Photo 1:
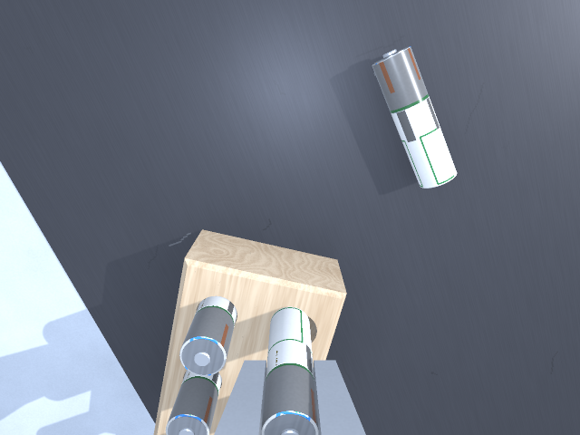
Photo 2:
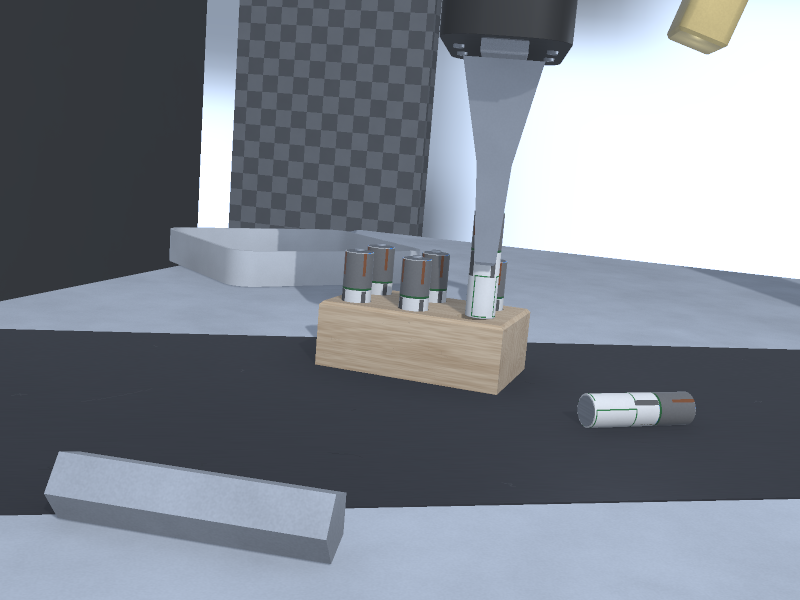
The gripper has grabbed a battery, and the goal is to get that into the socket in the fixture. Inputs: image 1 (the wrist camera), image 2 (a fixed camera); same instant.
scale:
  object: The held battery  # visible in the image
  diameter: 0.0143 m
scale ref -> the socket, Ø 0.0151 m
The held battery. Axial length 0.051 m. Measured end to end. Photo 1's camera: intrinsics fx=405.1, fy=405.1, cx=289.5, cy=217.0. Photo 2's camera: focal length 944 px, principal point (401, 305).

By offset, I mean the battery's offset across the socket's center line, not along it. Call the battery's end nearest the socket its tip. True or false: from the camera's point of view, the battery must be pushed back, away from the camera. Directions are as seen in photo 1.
True

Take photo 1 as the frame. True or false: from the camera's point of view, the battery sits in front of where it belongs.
True

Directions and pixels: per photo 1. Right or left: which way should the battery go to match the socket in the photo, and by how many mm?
Right, 2 mm
